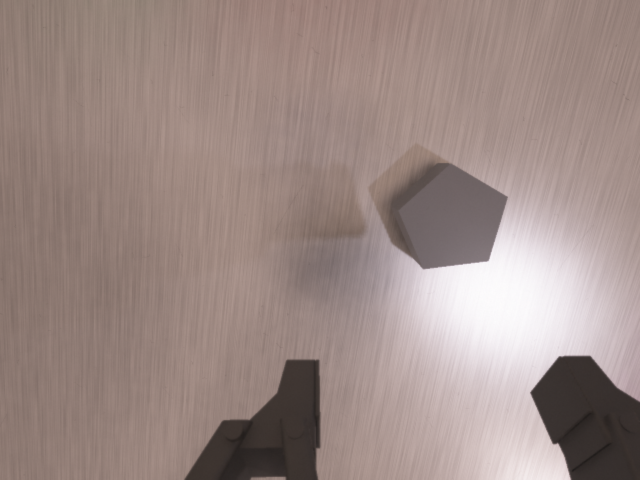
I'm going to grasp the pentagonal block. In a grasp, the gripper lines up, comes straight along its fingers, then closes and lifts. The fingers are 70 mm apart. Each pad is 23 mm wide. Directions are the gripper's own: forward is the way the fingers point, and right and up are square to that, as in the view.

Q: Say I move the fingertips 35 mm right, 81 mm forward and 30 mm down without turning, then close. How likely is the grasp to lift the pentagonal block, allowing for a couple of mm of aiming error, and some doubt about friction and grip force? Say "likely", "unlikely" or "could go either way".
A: could go either way

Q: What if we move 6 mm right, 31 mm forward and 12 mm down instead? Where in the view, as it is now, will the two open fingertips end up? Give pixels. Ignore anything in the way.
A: (334, 318) and (511, 315)

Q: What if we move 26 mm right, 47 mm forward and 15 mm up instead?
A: (387, 240) and (571, 238)
